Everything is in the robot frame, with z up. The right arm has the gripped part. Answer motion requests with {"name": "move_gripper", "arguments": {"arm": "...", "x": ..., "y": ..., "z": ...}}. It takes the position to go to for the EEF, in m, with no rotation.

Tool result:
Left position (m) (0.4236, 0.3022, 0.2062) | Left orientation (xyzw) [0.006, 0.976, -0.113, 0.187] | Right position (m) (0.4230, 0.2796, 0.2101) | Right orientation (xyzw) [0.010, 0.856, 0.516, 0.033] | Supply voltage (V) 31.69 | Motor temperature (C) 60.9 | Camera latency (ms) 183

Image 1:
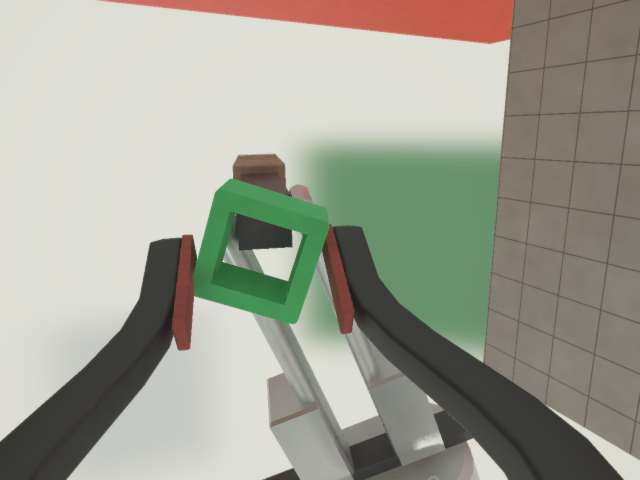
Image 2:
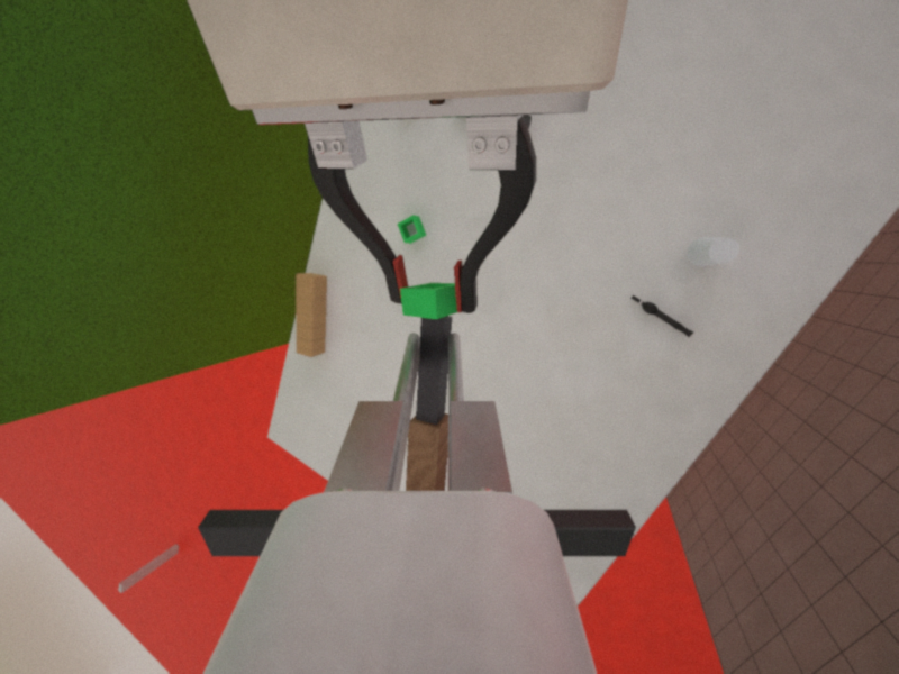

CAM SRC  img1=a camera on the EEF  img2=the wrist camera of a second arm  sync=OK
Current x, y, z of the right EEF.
(0.4230, 0.2796, 0.2101)
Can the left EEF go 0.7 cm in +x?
{"name": "move_gripper", "arguments": {"arm": "left", "x": 0.4306, "y": 0.3022, "z": 0.2062}}
